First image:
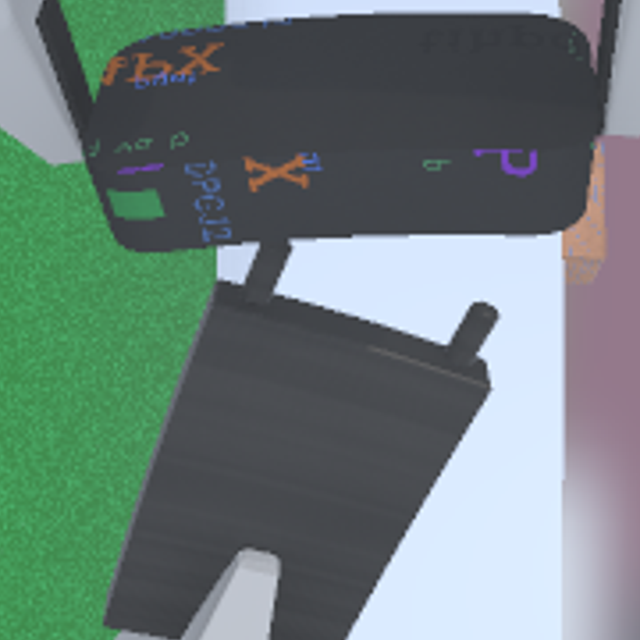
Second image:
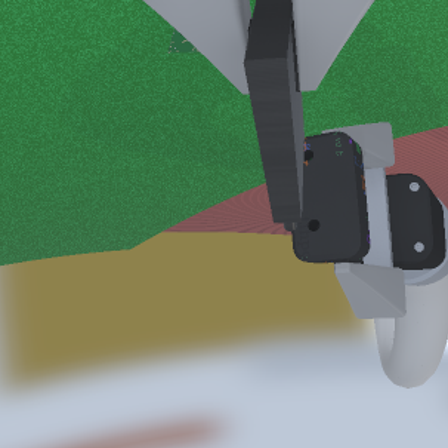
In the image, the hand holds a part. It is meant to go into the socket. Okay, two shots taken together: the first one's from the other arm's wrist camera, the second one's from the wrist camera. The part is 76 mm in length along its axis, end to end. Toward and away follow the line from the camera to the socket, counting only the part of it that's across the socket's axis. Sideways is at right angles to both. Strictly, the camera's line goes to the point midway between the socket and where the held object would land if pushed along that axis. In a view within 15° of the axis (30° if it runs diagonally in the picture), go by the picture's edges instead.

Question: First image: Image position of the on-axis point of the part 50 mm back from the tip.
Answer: [264, 525]
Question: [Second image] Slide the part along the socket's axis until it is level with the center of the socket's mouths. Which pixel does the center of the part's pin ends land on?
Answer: [314, 202]
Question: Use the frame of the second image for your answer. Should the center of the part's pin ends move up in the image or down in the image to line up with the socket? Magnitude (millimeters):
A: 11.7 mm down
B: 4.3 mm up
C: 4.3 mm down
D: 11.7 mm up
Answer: B
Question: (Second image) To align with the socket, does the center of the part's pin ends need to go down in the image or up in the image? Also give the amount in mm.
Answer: up, 4.3 mm
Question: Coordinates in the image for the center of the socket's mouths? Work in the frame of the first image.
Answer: [328, 158]
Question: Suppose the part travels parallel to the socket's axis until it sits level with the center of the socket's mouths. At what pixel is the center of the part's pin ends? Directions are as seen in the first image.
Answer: [377, 161]
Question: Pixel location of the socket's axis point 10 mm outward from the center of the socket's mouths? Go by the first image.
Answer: [335, 211]
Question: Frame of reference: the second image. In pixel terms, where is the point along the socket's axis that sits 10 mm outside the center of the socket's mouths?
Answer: [300, 185]
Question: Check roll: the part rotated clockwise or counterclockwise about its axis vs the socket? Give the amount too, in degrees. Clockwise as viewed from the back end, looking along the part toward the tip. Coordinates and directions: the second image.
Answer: 0.0°
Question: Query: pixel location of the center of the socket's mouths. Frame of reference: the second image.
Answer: [310, 189]
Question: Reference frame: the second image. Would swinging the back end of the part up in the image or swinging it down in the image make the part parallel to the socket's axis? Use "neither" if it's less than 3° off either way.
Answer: down
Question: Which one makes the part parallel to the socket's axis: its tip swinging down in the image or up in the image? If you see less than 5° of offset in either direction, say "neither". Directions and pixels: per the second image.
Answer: up
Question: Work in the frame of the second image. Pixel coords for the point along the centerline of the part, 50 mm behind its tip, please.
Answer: [280, 90]
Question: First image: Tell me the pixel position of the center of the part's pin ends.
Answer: [386, 272]
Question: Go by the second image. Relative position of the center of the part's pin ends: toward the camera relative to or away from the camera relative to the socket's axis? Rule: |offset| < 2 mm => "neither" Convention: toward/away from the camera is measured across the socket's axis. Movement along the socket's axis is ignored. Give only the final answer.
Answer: toward
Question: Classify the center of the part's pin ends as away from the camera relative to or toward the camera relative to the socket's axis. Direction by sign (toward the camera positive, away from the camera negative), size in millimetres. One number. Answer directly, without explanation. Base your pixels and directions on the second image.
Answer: 4.1
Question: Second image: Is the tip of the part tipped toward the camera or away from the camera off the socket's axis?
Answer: away
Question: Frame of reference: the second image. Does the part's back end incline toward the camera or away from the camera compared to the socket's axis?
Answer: toward
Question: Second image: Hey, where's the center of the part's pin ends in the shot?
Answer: [291, 193]
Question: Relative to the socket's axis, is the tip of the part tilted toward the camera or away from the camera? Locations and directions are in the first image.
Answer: away
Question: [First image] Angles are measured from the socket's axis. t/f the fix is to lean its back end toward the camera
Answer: false
